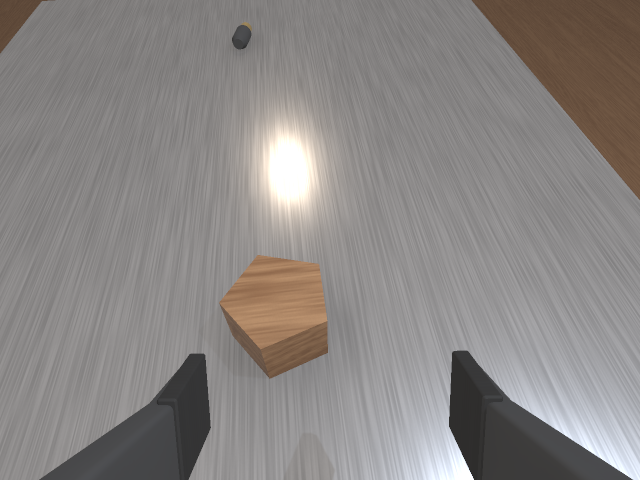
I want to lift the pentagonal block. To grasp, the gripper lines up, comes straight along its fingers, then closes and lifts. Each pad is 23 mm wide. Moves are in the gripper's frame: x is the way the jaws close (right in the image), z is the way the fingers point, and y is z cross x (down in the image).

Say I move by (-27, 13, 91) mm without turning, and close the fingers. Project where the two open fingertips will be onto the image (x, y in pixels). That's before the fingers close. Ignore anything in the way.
(207, 321) and (346, 319)

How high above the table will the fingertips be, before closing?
23 mm

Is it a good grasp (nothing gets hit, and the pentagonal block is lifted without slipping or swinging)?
Yes
